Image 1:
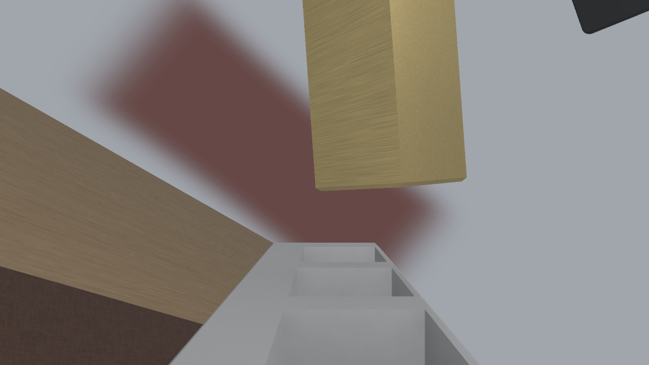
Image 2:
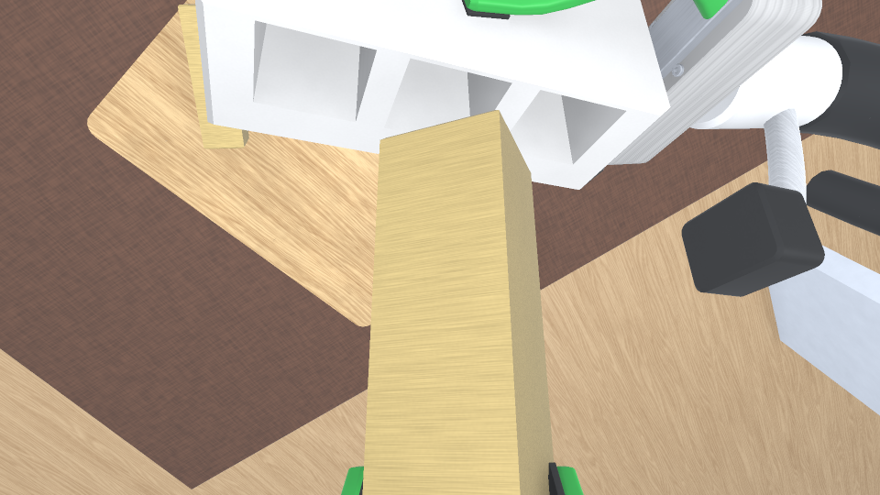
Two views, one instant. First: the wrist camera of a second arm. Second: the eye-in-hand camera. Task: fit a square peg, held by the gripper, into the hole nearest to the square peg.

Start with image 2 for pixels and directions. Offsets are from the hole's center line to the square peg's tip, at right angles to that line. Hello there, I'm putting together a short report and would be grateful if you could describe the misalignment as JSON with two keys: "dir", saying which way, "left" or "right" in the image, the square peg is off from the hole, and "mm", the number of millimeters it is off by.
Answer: {"dir": "right", "mm": 4}

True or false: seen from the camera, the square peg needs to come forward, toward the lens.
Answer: False

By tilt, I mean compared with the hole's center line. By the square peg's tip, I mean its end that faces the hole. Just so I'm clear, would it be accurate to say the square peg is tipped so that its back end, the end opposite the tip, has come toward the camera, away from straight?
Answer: No
